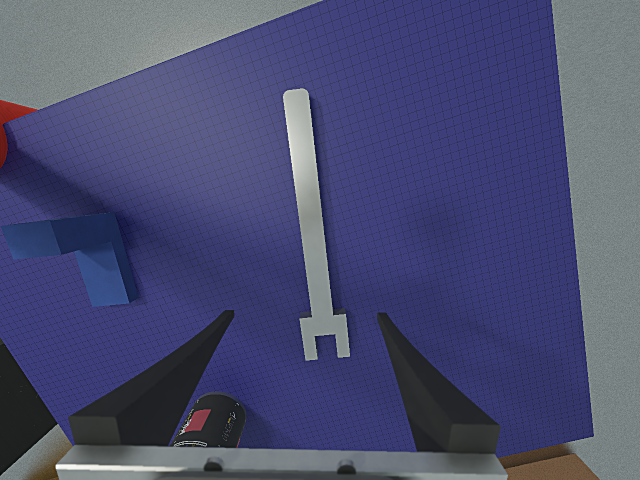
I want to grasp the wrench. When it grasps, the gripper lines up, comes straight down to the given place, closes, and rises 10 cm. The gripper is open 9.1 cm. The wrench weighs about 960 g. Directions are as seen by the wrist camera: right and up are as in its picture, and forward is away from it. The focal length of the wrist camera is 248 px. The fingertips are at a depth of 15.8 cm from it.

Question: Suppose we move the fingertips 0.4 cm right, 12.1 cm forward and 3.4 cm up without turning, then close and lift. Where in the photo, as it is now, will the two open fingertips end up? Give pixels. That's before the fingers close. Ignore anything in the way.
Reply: (275, 250) and (356, 252)

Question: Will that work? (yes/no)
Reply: yes

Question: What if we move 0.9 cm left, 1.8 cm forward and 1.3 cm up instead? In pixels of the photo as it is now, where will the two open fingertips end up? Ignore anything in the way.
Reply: (230, 286) and (358, 288)

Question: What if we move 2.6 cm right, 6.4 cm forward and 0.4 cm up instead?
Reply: (288, 287) and (390, 288)
